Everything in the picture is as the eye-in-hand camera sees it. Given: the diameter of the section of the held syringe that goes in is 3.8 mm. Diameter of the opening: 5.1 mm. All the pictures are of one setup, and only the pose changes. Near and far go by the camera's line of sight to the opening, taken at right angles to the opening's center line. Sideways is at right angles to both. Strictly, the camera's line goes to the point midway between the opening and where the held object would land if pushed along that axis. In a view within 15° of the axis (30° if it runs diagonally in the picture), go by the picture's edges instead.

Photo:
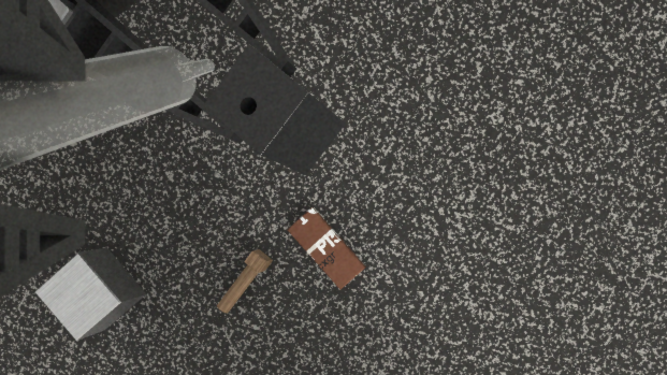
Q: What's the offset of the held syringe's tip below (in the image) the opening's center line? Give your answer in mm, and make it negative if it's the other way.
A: -2
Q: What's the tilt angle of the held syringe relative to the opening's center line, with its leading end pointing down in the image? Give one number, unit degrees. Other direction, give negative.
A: -26
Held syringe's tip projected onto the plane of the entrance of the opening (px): (260, 99)

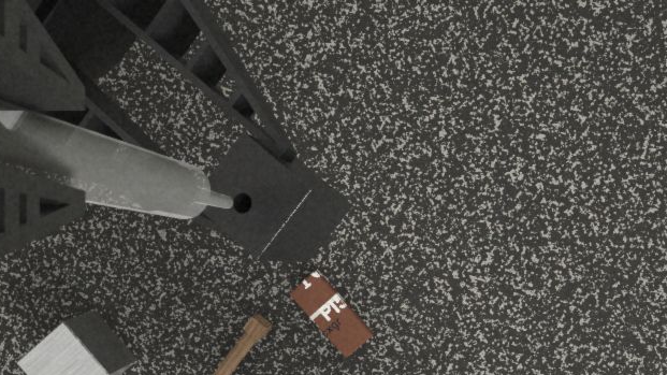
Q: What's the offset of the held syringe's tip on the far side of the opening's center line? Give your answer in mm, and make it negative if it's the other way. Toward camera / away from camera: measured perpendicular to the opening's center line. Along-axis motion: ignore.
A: 3
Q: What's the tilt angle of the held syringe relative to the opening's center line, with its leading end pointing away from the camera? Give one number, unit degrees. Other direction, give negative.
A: -1
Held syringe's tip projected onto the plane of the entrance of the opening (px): (232, 203)

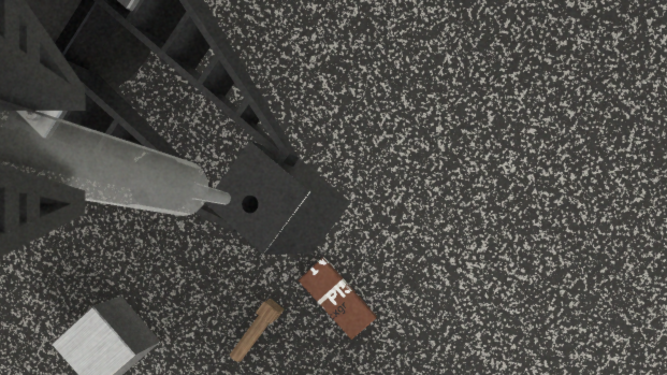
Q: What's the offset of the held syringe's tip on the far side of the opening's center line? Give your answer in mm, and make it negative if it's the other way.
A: -4
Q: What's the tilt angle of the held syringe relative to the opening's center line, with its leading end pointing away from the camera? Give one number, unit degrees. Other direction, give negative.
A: 2
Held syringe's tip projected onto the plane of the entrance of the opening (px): (263, 204)

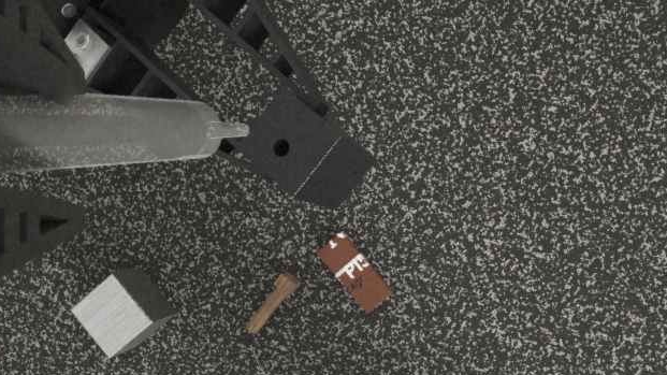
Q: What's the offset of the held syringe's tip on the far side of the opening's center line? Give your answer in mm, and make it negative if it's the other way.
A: -3
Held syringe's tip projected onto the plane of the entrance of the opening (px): (290, 151)
